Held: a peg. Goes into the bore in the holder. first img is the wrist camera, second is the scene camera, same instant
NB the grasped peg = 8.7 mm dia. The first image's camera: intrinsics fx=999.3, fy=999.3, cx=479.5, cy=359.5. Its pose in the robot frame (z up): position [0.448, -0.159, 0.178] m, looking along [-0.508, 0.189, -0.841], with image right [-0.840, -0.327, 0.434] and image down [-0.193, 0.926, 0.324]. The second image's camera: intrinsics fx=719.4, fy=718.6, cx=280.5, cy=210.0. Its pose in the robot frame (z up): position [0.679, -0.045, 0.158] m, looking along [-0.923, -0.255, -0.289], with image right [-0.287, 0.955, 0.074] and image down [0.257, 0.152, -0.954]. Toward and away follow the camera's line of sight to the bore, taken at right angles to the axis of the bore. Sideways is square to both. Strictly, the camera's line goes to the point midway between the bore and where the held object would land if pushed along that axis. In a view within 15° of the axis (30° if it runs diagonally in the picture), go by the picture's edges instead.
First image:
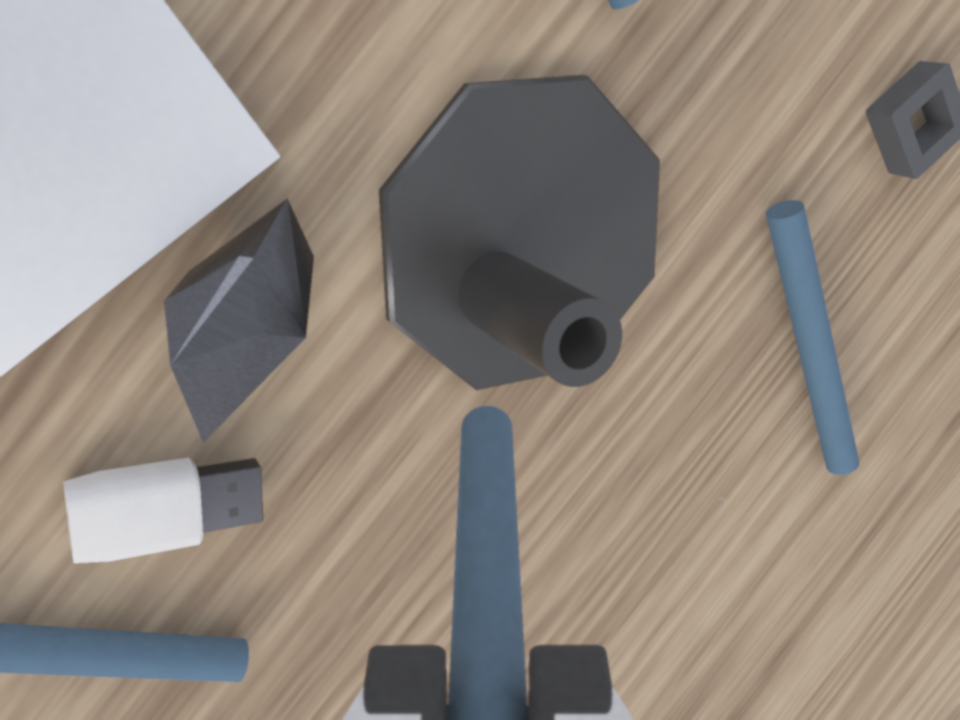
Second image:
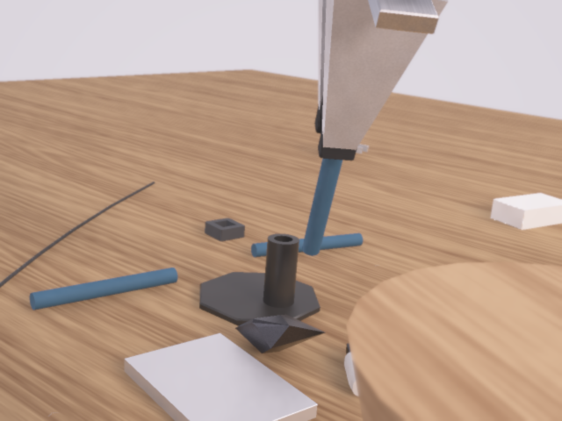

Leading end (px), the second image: [310, 249]
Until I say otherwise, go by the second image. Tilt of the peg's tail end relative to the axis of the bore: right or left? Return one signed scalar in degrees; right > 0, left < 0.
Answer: +5.4
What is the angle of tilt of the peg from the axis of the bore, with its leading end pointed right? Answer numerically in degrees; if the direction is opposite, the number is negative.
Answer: -5.4
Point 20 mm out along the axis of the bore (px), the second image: [286, 201]
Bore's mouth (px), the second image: [283, 238]
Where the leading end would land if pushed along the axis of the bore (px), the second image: [310, 253]
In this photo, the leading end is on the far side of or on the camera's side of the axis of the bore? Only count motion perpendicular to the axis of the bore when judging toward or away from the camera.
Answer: Camera's side
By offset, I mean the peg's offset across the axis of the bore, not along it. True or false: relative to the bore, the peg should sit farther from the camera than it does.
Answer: True
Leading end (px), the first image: [486, 428]
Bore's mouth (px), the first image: [583, 343]
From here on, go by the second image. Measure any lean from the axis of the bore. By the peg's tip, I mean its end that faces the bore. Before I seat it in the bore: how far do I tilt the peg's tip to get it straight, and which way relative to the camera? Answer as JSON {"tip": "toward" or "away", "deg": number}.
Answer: {"tip": "toward", "deg": 25.6}
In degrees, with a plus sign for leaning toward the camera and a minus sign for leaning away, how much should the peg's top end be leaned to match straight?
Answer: -25.6°
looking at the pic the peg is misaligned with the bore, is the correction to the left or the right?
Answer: to the left
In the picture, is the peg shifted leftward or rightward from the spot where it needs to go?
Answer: It's shifted rightward.
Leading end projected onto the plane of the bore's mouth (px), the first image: [481, 424]
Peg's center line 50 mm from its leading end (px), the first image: [487, 615]
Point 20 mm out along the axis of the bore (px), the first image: [649, 382]
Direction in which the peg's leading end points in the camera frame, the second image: [-0.14, 0.73, 0.67]
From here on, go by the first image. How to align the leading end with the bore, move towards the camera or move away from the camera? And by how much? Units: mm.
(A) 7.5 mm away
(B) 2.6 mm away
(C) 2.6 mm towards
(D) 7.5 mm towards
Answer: A
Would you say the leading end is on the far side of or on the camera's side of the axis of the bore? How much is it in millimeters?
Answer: Camera's side, 7.5 mm
